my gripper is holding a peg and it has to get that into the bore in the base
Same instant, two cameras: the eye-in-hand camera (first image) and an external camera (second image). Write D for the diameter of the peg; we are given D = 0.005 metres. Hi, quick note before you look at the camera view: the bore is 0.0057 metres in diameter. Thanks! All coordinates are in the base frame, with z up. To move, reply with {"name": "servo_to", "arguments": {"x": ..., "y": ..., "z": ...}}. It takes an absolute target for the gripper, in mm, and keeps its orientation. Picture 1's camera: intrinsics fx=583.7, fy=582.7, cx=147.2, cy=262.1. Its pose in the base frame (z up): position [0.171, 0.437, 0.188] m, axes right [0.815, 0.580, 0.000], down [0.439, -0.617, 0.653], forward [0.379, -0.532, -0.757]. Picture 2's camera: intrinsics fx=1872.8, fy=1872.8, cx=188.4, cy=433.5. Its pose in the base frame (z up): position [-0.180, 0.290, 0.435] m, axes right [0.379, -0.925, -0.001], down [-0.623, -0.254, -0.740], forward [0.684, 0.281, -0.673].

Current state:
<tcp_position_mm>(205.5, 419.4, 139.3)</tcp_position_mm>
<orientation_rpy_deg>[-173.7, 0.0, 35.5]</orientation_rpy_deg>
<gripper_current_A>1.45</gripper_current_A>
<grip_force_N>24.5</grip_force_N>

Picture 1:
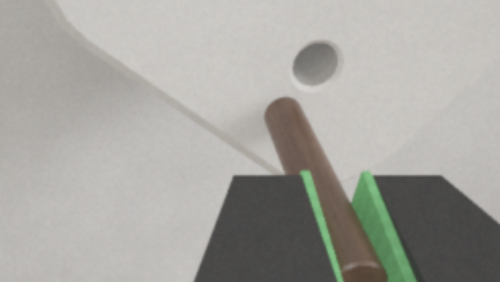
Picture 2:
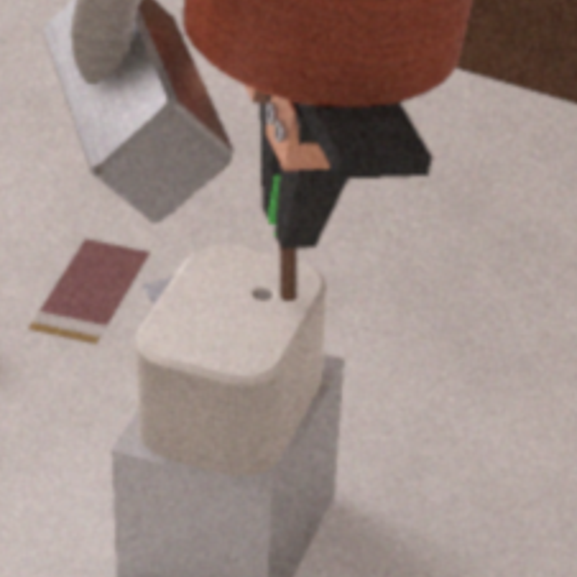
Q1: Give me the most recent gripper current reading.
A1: 1.45 A
